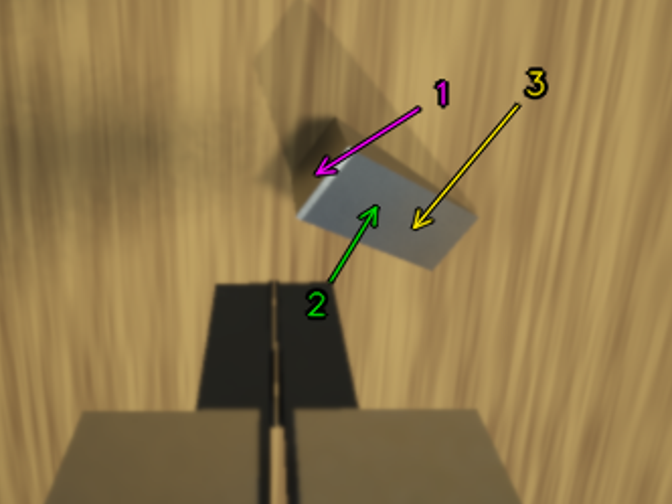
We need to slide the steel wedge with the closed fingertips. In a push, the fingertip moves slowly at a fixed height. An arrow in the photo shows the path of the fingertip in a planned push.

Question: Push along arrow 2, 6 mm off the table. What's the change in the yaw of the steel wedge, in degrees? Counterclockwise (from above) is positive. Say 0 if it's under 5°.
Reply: 30
